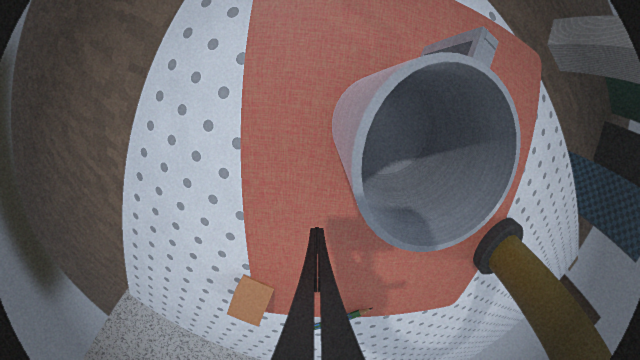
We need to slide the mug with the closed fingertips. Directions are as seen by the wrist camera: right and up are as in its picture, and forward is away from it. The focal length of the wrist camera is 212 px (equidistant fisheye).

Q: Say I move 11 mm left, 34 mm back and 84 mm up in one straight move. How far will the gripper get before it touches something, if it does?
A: All the way

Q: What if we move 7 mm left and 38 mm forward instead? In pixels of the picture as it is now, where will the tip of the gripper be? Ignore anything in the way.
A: [309, 222]

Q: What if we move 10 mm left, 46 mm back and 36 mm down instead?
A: [293, 329]

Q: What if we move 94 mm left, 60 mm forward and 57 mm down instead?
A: [224, 268]

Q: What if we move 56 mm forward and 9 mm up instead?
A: [317, 207]

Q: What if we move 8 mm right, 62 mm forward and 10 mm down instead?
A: [326, 227]

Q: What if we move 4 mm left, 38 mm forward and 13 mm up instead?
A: [312, 206]

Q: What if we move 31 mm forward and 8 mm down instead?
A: [317, 233]

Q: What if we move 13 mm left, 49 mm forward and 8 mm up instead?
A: [302, 210]
